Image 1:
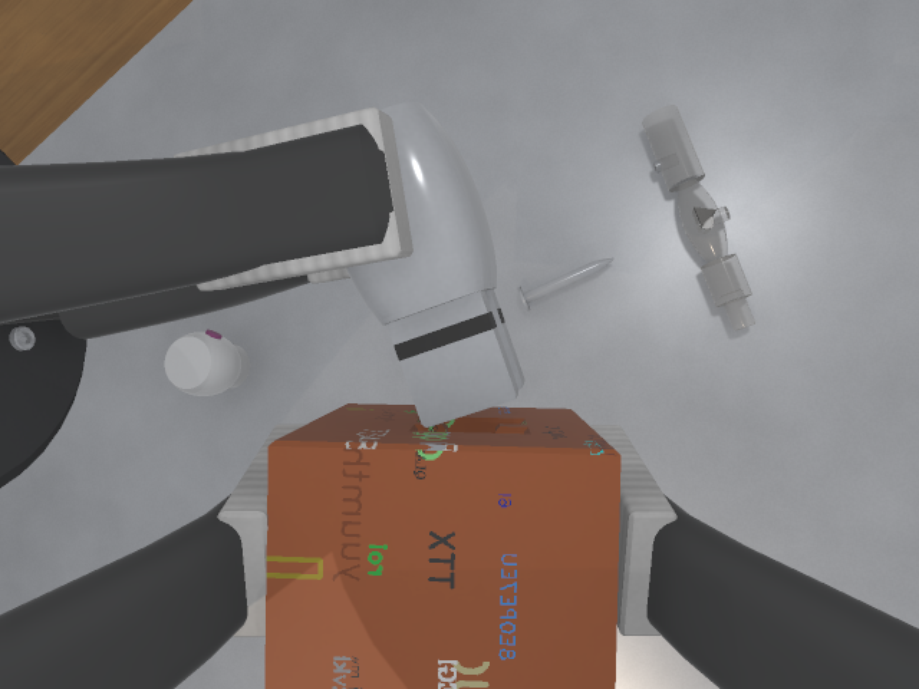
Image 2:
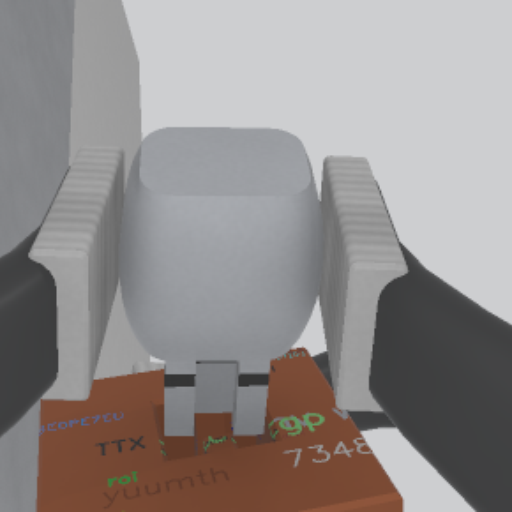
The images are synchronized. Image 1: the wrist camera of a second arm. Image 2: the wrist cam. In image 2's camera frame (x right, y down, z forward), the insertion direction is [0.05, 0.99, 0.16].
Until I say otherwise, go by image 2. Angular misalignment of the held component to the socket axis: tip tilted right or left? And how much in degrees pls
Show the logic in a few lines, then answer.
Tip at (212, 397)
30 mm back along its center line: (220, 236)
If it were straight, that would be at (199, 202)
The difference has a component of 18.0 px right
At about 7.33 px/mm, that's 18.0 / 7.33 = 2.5 mm
Its tail end leans asin(2.5 / 30) = 5° that way, so its tip points left
So: 5° left

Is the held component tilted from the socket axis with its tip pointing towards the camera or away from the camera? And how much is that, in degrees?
20° away

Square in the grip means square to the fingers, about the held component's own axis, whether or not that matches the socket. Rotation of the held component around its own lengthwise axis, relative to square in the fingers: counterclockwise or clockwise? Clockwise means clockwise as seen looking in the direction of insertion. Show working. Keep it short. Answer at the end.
Across its tip, its midline runs from (167, 398) to (257, 397)
Square in the fingers, that would run from (167, 395) to (257, 399)
So it's rolled about 4° counterclockwise
So: counterclockwise

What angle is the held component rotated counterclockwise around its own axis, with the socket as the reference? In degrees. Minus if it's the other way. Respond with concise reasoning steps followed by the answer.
Across its tip, its midline runs from (167, 398) to (257, 397)
Matched to the socket, that would run from (167, 403) to (256, 391)
So it's rolled about 9° clockwise
So: -9

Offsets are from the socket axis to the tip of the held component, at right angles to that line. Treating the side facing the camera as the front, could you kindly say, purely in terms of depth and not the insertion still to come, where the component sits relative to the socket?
Behind it
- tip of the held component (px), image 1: (477, 405)
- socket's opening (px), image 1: (471, 424)
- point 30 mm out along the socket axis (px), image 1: (475, 222)
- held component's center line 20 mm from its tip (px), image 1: (433, 277)
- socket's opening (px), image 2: (213, 419)
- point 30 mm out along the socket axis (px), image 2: (200, 223)
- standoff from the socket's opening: 2.9 mm
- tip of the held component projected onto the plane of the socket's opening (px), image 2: (213, 415)
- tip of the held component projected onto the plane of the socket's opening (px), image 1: (477, 424)
